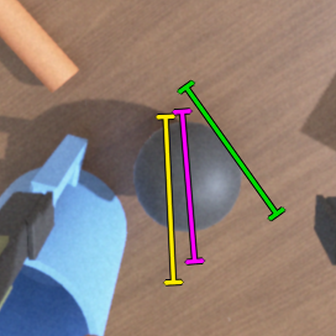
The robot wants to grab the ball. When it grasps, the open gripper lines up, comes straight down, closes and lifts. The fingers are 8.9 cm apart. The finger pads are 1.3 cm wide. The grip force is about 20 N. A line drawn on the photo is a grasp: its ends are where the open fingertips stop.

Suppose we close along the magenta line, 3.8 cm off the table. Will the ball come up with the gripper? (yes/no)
yes
